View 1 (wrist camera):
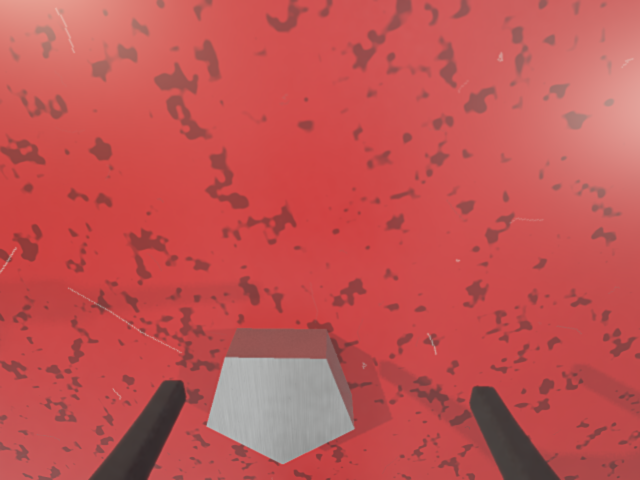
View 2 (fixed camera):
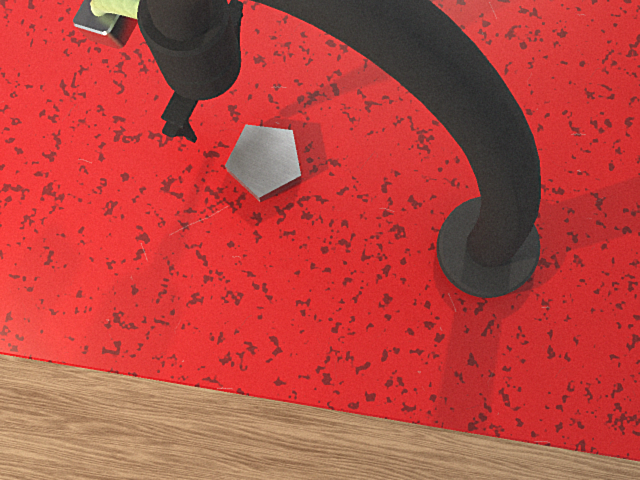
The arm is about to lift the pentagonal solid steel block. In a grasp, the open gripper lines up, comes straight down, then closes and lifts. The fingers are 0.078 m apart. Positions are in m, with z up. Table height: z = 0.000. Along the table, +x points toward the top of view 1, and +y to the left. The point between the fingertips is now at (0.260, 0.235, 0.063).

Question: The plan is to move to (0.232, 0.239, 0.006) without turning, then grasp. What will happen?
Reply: A finger hits the pentagonal solid steel block on the way in.

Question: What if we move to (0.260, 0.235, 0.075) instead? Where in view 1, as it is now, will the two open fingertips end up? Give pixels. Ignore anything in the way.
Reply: (166, 428) and (489, 435)
